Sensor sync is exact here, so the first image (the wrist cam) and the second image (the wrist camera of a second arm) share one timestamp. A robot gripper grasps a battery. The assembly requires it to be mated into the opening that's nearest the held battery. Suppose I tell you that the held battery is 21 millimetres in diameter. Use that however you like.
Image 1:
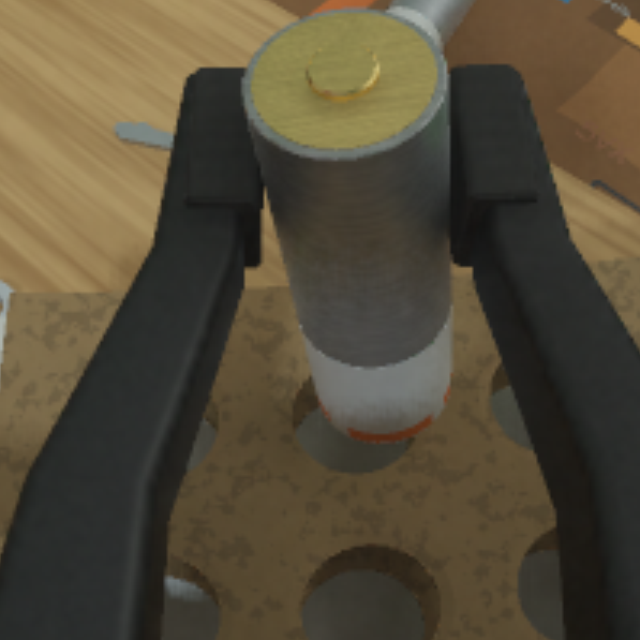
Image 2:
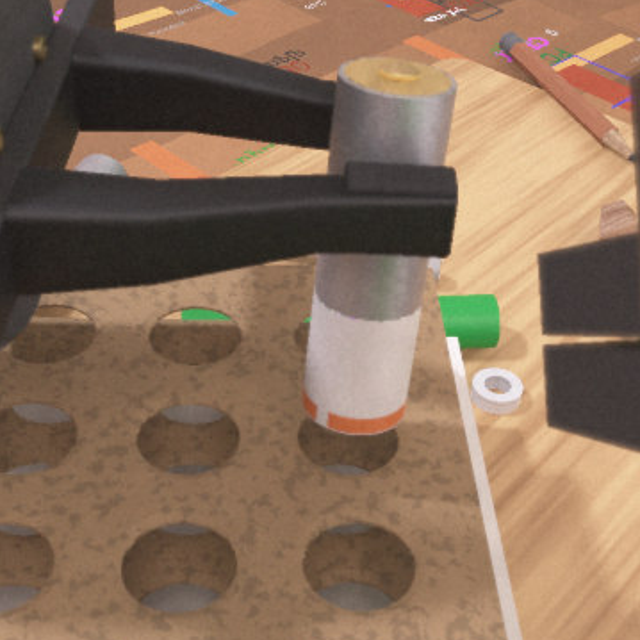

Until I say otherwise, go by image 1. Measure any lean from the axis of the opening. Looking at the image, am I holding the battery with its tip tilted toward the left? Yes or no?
No
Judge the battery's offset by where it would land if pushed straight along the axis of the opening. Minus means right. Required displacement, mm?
3.4 mm
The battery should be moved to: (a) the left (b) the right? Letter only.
a
